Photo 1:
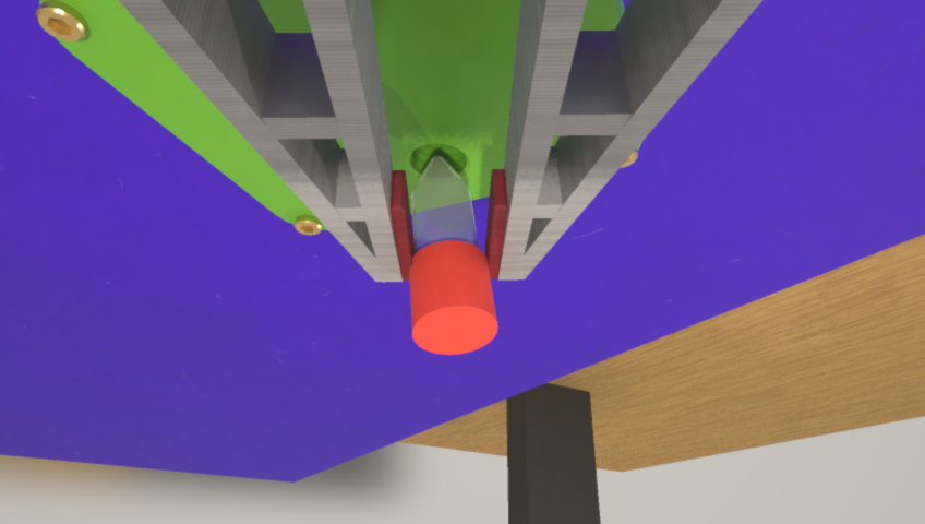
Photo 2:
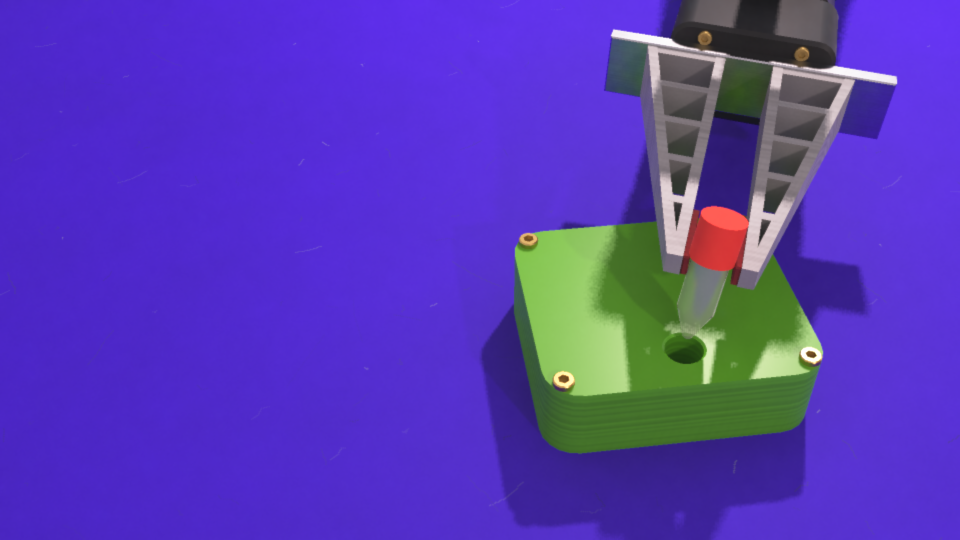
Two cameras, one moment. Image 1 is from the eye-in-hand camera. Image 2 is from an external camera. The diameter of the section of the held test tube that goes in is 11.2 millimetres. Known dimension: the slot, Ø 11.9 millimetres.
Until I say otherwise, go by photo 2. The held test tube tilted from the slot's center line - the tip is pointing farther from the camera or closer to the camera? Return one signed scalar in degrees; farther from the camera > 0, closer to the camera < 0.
-12

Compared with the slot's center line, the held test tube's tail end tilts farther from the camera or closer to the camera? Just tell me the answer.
Farther

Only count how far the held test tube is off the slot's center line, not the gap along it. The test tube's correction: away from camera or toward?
Toward the camera.

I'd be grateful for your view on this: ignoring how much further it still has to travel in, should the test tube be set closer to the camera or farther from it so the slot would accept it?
closer

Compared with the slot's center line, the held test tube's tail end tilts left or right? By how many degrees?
Right, 6°
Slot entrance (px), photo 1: (438,164)
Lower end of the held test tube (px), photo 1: (437,161)
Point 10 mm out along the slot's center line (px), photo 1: (436,205)
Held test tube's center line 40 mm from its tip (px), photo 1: (454,327)
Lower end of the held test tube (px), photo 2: (686,336)
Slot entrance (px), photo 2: (684,348)
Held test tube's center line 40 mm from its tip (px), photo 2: (724,220)
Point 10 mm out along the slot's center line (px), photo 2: (688,324)
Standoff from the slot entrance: 1.8 mm
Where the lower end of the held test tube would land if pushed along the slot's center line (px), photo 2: (686,340)
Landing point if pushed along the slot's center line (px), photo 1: (437,154)
